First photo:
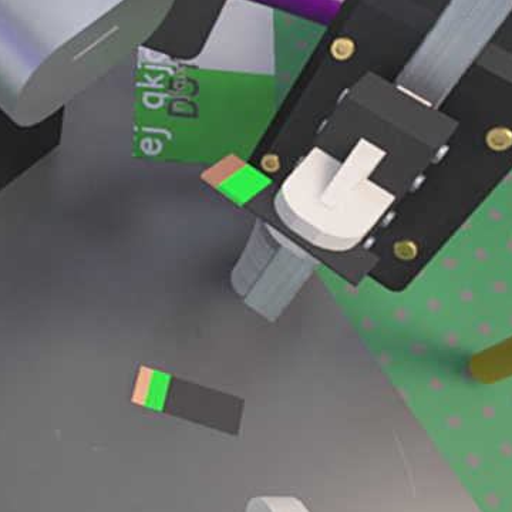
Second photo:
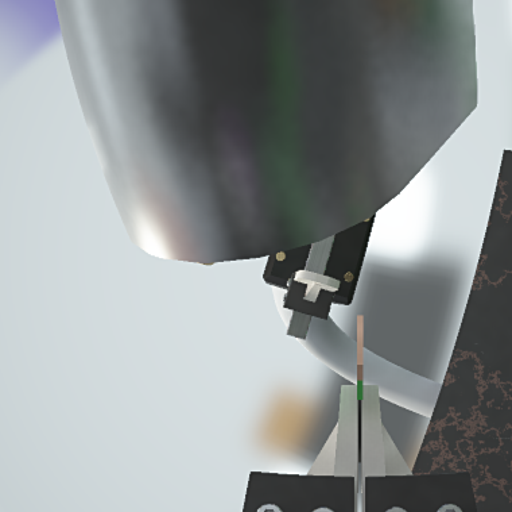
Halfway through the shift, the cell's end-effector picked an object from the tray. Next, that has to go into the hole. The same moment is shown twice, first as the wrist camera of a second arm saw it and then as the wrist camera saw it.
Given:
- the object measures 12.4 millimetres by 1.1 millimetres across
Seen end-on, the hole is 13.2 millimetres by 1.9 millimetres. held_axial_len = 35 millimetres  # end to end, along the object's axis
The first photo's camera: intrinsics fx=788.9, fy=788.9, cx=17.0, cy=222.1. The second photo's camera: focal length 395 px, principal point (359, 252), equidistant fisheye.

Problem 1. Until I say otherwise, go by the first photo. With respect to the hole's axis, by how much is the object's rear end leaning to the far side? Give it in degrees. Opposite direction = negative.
-3
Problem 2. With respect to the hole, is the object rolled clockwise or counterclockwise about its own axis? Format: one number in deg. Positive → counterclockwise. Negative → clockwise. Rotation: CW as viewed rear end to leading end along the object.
-27
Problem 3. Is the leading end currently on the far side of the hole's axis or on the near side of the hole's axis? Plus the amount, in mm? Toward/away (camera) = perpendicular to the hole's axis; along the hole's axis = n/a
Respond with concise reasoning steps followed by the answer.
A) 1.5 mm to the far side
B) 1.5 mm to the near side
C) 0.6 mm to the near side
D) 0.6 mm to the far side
The first photo: leading end at (216, 164), hole at (96, 40)
The second photo: leading end at (360, 338), hole at (310, 128)
Let g be the gap along the axis, d the offset away from the first photo's camera, and s the offset downward in the first photo
s ≈ 2.5 mm
In the first photo it looks 35.1 mm out along the axis: 0.93 g + 0.38 d = 35.1
In the second photo it looks 1.7 mm across the axis (right is positive): 0.4 d + 0.92 s = 1.7
Solving: g = 38.4 mm, d = -1.5 mm
Final answer: B
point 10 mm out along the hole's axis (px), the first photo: (128, 69)
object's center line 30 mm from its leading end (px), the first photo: (343, 254)
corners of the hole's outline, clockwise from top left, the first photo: (74, 54), (118, 21), (117, 26), (74, 59)
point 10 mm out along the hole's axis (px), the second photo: (323, 201)
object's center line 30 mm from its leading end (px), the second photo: (359, 428)
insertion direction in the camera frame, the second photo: [-0.12, -0.83, -0.55]
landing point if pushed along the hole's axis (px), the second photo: (322, 121)
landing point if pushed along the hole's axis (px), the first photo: (87, 47)
